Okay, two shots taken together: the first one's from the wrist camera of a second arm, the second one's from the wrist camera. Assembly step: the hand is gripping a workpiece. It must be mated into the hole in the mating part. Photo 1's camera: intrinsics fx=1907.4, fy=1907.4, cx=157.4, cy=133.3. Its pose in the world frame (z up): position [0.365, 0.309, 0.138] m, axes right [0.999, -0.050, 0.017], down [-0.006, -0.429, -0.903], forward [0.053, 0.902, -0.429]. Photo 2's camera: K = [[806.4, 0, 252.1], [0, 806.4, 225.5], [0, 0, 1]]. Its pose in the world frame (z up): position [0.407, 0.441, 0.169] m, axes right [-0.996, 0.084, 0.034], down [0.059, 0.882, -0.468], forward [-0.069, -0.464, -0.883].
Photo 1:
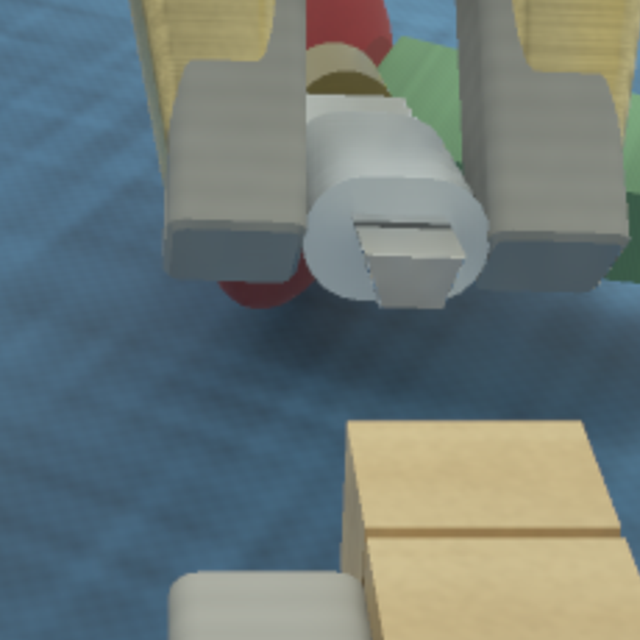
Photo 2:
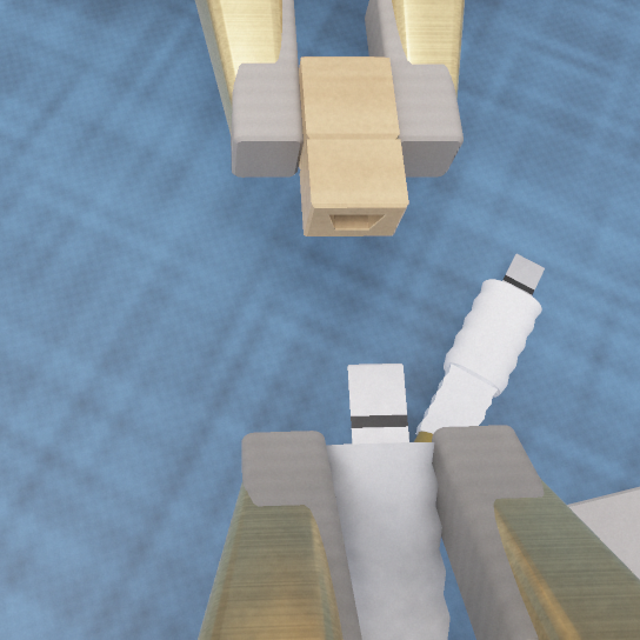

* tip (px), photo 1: (413, 282)
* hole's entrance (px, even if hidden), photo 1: (457, 490)
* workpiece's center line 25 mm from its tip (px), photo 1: (369, 176)
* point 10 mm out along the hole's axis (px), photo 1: (433, 393)
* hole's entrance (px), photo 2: (354, 222)
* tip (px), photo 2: (372, 365)
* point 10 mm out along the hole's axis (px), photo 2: (361, 294)
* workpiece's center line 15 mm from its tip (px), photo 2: (382, 500)
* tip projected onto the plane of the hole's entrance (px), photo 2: (357, 215)
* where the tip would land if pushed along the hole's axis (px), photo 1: (459, 456)

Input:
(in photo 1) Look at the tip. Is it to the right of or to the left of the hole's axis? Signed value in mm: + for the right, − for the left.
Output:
0.5

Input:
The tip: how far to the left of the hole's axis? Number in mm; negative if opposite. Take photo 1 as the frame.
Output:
-0.5

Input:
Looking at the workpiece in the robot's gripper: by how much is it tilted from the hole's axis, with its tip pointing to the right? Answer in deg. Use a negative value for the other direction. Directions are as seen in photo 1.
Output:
3

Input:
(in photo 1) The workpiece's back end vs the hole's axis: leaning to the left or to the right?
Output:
left

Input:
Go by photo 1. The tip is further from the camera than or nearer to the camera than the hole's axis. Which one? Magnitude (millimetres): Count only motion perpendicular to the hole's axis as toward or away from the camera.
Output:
nearer, 2.1 mm

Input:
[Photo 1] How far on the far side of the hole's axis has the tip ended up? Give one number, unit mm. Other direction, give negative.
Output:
-2.1

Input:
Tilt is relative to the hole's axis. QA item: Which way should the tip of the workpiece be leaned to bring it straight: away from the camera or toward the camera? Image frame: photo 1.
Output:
The tip should be leaned 9° away from the camera.

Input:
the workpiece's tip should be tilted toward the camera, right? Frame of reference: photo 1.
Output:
no

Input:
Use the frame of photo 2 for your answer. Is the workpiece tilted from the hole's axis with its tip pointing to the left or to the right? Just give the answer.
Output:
right

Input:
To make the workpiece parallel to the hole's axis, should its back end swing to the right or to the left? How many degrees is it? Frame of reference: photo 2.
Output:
right, 2°

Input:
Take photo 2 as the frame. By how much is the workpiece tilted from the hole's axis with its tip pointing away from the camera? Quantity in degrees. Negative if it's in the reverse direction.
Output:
-9

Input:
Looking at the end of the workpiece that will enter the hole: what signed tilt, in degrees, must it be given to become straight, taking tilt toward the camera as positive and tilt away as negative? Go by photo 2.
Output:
-9°
